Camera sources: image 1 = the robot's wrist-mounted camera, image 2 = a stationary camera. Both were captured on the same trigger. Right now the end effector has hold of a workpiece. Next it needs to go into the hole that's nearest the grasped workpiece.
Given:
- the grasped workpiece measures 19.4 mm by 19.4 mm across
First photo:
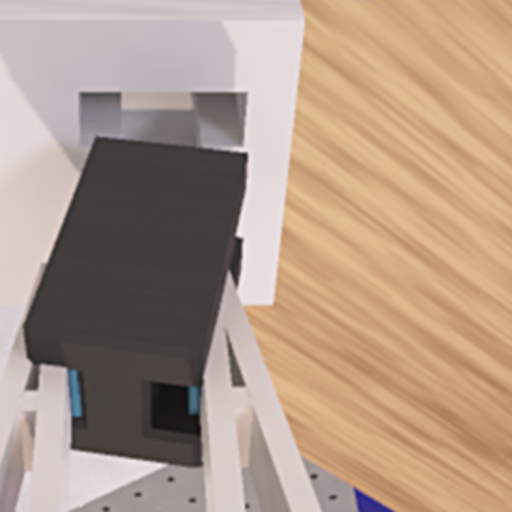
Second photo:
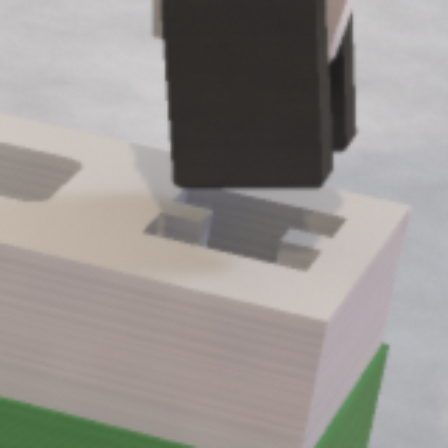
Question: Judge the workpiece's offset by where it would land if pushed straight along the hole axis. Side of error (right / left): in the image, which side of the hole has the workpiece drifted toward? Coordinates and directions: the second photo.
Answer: Right
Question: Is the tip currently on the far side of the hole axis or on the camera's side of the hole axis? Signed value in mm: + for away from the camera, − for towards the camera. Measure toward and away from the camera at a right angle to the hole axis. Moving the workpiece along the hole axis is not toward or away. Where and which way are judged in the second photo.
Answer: -0.3
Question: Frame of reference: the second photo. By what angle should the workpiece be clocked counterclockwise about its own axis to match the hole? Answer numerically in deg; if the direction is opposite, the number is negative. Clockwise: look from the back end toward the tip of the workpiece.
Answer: -1
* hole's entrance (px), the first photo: (161, 163)
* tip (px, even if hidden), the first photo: (172, 201)
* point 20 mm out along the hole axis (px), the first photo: (165, 255)
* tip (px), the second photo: (266, 165)
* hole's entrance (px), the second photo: (246, 225)
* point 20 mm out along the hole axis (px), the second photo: (272, 78)
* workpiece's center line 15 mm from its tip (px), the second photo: (260, 52)
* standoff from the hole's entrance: 8.7 mm
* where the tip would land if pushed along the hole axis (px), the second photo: (254, 227)
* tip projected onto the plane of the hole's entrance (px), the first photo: (170, 163)
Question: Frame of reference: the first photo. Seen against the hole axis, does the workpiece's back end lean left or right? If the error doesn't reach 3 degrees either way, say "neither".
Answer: left
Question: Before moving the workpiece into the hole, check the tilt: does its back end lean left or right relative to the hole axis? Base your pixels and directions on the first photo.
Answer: left
